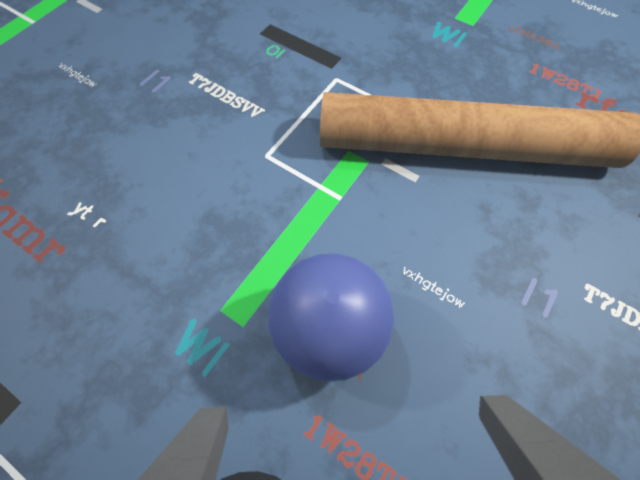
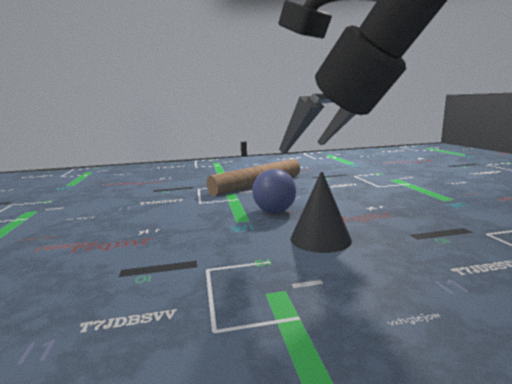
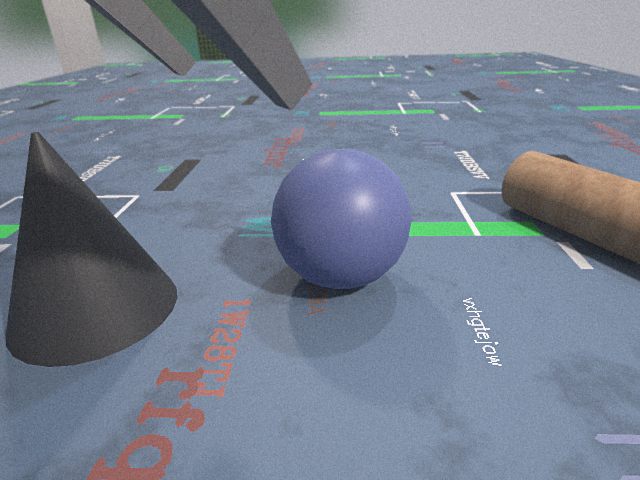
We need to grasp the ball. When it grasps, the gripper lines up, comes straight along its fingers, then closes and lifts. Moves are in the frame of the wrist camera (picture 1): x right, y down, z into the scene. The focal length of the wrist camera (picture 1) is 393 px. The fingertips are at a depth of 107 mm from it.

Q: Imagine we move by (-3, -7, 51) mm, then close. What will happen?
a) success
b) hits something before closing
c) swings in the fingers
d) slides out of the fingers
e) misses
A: d

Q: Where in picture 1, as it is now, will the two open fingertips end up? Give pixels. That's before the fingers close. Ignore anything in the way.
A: (248, 342) and (420, 336)

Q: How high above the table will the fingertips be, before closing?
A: 43 mm

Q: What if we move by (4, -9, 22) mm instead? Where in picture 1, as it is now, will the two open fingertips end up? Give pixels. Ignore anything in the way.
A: (256, 358) and (466, 349)

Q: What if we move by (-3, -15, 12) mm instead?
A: (225, 348) and (452, 339)

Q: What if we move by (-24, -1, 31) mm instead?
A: (179, 372) and (374, 364)

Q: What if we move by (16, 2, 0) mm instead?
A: (284, 424) and (535, 413)

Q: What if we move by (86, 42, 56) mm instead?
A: (468, 457) and (631, 449)

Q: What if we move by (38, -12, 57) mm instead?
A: (351, 326) and (515, 320)
